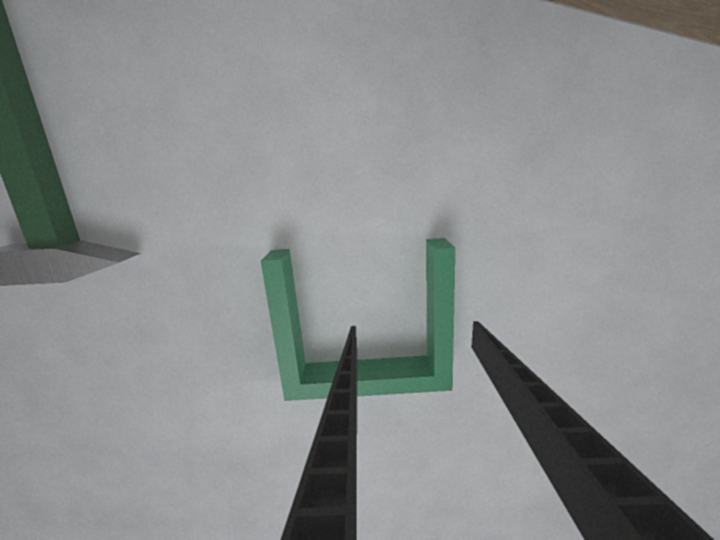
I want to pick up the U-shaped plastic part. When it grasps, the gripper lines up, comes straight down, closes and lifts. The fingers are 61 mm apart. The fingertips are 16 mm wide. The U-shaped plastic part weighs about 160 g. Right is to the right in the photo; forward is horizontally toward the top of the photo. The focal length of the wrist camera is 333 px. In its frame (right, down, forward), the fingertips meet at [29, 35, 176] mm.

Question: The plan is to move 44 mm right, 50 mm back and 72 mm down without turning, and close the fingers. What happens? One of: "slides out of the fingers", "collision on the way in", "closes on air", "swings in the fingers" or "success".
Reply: closes on air
